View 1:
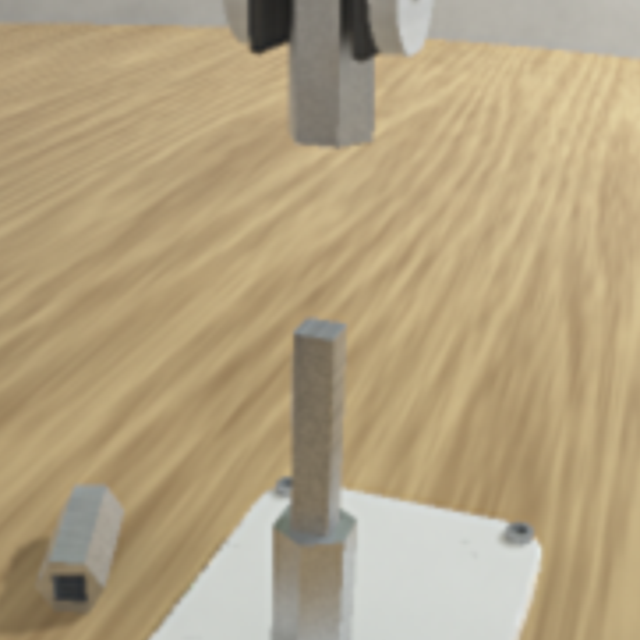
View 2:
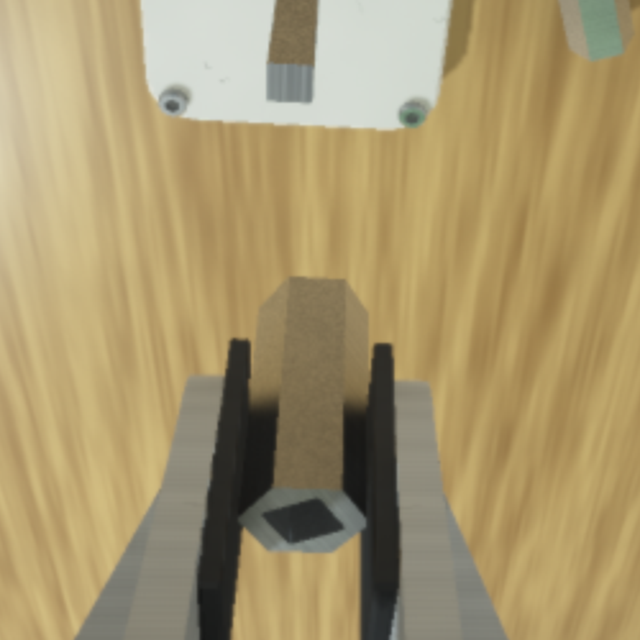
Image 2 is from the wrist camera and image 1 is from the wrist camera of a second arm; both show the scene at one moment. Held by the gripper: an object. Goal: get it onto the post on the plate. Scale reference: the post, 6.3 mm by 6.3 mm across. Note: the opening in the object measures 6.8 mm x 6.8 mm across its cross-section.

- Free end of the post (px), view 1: [320, 328]
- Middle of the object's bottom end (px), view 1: [330, 138]
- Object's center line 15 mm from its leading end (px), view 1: [331, 41]
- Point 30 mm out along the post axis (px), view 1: [323, 123]
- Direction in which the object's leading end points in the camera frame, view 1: [0.01, 0.90, 0.43]
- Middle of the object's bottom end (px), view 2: [314, 308]
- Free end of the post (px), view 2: [289, 83]
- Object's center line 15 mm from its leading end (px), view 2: [309, 410]
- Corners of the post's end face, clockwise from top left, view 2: [266, 62], [314, 65], [312, 103], [265, 101]
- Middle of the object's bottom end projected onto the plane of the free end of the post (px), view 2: [320, 183]
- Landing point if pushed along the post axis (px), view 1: [327, 283]
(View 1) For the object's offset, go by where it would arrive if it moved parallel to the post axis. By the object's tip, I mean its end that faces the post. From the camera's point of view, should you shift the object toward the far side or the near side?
The near side
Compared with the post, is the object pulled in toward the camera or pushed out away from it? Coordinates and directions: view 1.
Pushed out
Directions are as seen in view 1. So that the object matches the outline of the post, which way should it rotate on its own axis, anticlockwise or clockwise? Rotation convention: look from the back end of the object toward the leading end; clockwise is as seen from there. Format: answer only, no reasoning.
Clockwise
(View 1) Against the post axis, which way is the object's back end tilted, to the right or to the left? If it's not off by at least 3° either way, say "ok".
ok
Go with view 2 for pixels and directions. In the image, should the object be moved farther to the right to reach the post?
No
